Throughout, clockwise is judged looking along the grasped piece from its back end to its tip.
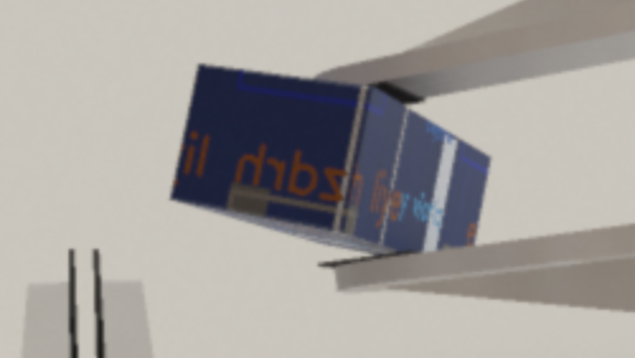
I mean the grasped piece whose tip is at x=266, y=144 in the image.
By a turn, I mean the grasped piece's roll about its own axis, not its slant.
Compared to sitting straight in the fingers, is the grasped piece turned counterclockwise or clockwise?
Counterclockwise
